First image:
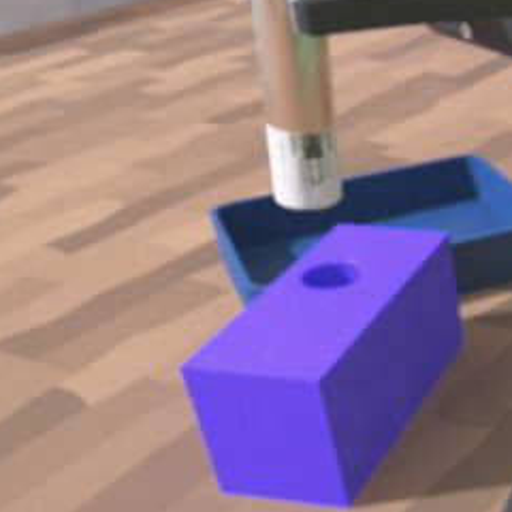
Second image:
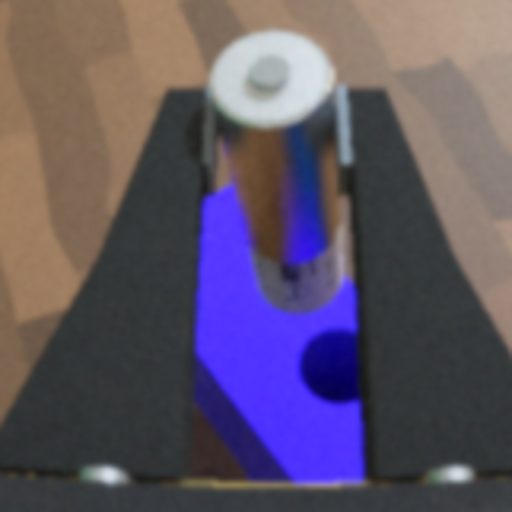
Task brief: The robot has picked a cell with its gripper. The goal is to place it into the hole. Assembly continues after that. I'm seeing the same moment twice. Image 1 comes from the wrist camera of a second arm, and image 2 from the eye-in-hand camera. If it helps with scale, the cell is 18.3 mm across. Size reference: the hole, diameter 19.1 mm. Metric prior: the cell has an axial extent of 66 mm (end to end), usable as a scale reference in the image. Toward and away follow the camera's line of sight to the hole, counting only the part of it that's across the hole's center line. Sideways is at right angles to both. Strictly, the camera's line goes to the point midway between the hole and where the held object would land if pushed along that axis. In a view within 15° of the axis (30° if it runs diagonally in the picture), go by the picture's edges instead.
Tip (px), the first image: (309, 196)
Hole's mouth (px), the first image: (333, 274)
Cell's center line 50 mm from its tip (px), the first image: (290, 23)
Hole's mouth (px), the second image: (339, 366)
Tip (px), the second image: (299, 275)
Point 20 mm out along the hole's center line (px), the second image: (345, 326)
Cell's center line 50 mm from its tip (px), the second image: (278, 134)
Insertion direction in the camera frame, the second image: [0.00, 0.69, 0.72]
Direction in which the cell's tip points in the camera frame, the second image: [0.09, 0.64, 0.77]
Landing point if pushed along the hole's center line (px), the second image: (296, 343)
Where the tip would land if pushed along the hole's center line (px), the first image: (330, 291)

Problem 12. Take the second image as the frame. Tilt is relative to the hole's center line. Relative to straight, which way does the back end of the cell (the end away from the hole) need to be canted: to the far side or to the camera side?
Far side

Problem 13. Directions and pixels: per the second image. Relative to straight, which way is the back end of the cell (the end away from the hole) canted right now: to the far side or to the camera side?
Camera side

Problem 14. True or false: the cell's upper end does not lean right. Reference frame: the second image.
true

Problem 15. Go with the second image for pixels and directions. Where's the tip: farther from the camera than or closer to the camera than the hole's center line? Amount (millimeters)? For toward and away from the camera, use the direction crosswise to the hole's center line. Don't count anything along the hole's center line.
Farther, 5 mm

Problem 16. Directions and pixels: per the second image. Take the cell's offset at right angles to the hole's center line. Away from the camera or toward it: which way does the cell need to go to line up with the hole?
toward

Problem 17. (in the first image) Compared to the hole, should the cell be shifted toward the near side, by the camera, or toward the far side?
Toward the far side, 11 mm.
